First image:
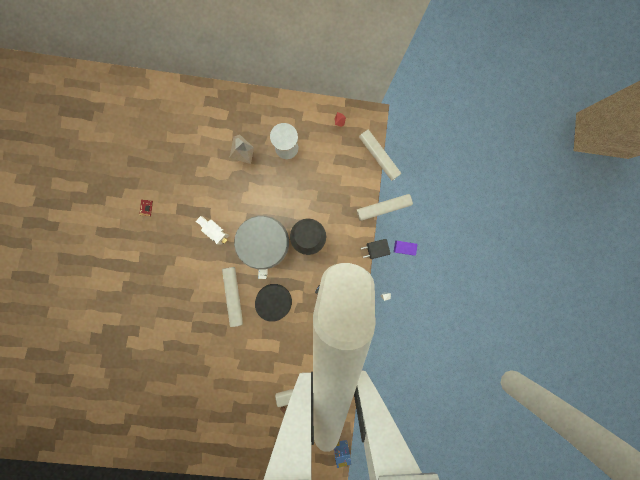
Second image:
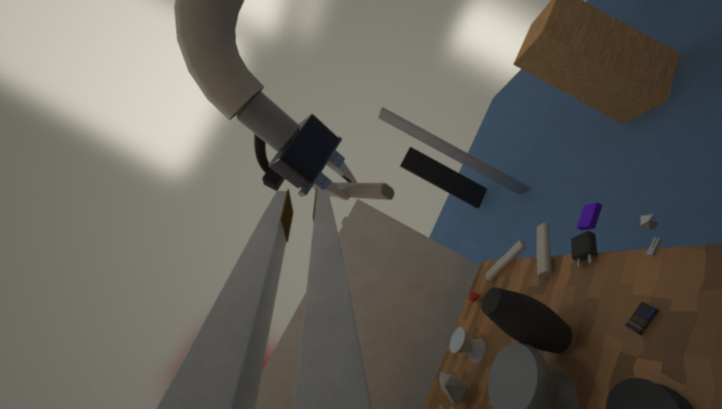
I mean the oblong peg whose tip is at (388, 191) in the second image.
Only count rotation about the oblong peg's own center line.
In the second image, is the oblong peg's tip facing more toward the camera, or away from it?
Toward
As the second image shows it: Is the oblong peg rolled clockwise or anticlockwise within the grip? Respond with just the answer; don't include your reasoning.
Anticlockwise
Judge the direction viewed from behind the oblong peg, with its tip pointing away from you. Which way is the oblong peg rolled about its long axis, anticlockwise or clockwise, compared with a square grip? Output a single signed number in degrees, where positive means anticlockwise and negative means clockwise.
-12
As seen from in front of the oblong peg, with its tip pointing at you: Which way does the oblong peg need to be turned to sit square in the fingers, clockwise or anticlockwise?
Clockwise
